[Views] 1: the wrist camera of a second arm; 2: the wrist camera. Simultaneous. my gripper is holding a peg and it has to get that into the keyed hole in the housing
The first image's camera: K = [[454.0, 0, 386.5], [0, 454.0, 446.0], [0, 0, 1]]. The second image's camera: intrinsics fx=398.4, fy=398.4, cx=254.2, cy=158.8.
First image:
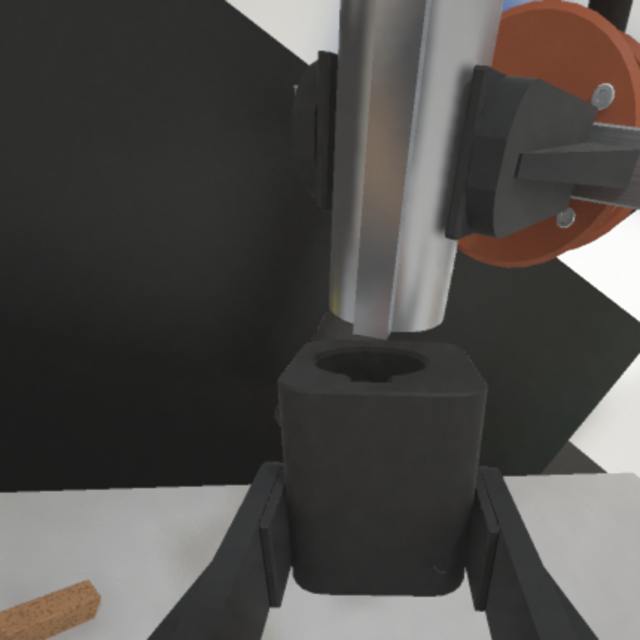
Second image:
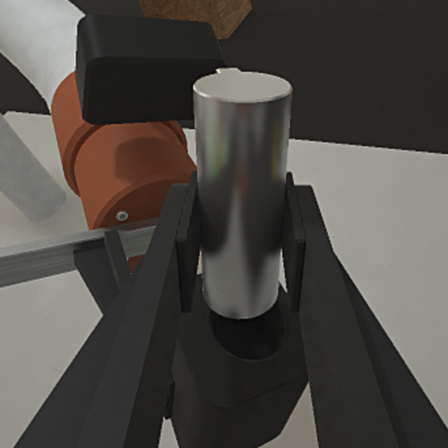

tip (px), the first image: (386, 311)
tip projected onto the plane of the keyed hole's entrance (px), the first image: (385, 365)
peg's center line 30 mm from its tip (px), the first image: (409, 105)
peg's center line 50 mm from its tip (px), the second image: (242, 120)

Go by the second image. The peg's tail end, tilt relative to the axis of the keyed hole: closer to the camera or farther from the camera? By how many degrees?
farther, 5 degrees

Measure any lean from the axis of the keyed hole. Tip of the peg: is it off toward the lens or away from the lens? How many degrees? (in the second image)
Toward the lens, 5°
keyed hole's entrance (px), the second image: (250, 321)

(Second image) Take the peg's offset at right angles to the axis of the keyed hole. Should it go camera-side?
Yes.

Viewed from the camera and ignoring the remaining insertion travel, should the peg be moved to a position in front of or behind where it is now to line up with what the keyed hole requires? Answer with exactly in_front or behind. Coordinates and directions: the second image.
in_front

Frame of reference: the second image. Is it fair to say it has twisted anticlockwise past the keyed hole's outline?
No

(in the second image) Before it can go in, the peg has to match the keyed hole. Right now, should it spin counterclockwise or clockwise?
counterclockwise
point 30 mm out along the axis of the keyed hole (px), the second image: (272, 249)
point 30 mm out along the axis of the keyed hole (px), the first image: (372, 186)
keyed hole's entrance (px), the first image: (370, 359)
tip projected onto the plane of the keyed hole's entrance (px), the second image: (234, 311)
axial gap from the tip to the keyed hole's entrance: 10.1 mm
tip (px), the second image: (240, 289)

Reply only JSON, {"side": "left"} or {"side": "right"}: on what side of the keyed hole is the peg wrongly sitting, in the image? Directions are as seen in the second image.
{"side": "left"}

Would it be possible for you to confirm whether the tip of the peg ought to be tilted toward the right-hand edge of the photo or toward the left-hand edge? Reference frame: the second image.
It ought to be tilted toward the left-hand edge.

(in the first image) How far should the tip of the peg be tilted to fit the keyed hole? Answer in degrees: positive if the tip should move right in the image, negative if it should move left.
+5°

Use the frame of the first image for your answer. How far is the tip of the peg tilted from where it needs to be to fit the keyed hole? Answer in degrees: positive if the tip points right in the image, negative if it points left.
-5°

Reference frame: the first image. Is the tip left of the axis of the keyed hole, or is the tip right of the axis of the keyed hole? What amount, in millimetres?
right, 2.8 mm
